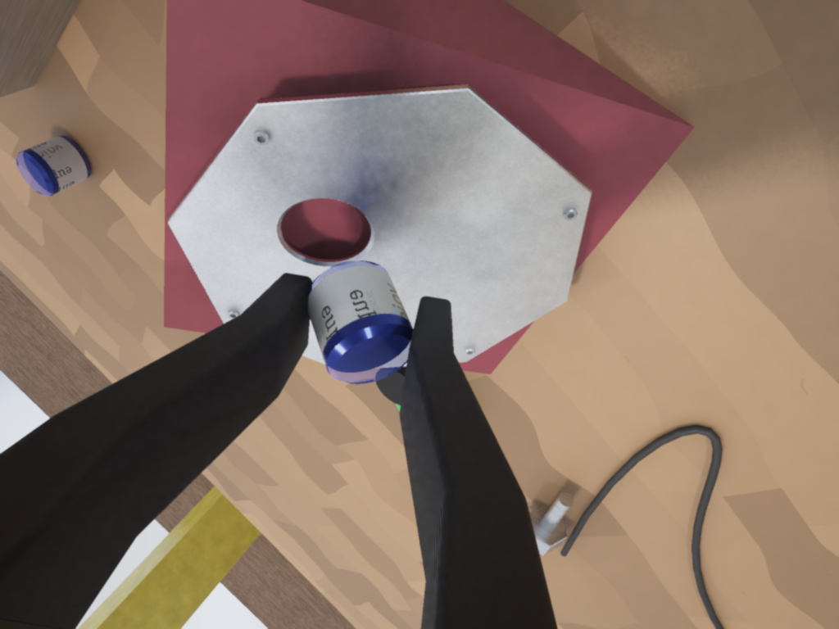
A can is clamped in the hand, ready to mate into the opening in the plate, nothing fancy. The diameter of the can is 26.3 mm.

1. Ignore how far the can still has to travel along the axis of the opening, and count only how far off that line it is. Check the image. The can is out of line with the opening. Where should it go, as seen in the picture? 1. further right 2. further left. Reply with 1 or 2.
2
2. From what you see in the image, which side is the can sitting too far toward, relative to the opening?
The right
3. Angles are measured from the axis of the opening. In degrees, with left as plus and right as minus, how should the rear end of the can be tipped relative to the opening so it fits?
+17.6°
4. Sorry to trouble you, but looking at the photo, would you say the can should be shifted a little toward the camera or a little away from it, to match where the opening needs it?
toward
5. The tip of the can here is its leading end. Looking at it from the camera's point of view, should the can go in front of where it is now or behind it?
front
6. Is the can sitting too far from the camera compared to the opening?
Yes
